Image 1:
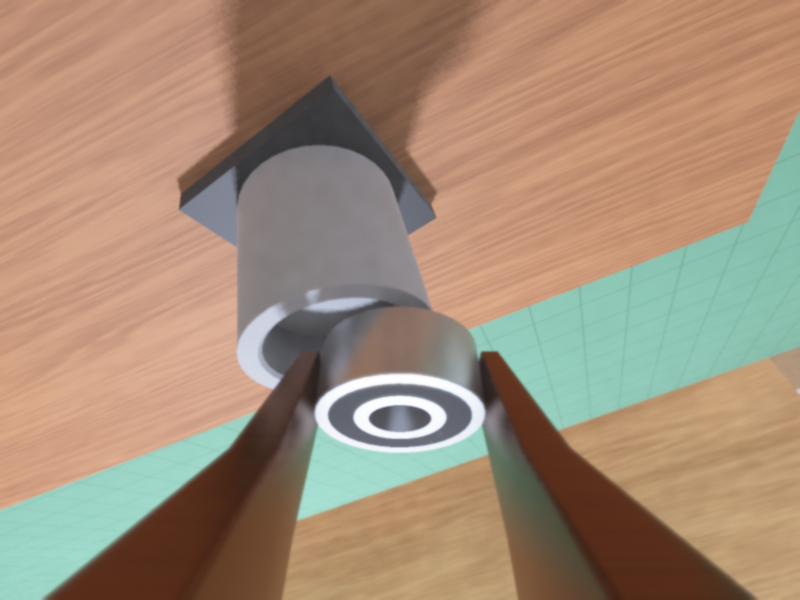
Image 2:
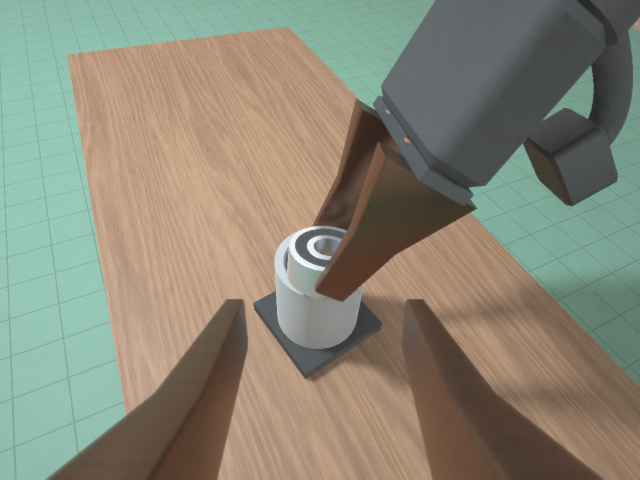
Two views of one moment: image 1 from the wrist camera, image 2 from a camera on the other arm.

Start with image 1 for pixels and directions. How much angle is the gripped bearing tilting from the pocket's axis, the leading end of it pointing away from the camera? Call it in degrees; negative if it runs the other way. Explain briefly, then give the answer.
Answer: Leading end at [399, 355]
10 mm back along its center line: [399, 390]
If it were straight, that would be at [408, 390]
The difference has a component of 1.4 px closer to the camera
At about 1.74 px/mm, that's 1.4 / 1.74 = 0.8 mm
Its tail end leans asin(0.8 / 10) = 5° that way, so its leading end points farther from the camera
Final answer: 5
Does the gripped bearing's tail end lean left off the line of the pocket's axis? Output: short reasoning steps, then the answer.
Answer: Leading end at [399, 355]
10 mm back along its center line: [399, 390]
If it were straight, that would be at [408, 390]
The difference has a component of 8.7 px left
At about 4.07 px/mm, that's 8.7 / 4.07 = 2.1 mm
Its tail end leans asin(2.1 / 10) = 12° that way, so its leading end points right
Final answer: Yes
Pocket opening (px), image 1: [341, 348]
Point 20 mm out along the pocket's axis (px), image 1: [353, 419]
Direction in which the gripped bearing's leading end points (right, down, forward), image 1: [0.00, -0.75, 0.66]
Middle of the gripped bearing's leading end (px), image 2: [324, 274]
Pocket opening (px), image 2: [321, 260]
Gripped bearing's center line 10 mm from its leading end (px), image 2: [326, 259]
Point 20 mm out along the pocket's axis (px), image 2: [323, 235]
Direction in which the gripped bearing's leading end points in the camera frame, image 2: [-0.10, 0.81, 0.58]
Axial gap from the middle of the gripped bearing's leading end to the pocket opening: 5.8 mm
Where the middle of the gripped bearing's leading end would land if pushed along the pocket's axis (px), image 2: [324, 281]
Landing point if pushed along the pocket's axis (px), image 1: [395, 337]
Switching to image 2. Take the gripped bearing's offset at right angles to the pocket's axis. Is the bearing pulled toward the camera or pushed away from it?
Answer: pulled
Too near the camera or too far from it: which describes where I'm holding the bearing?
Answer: Too near the camera.
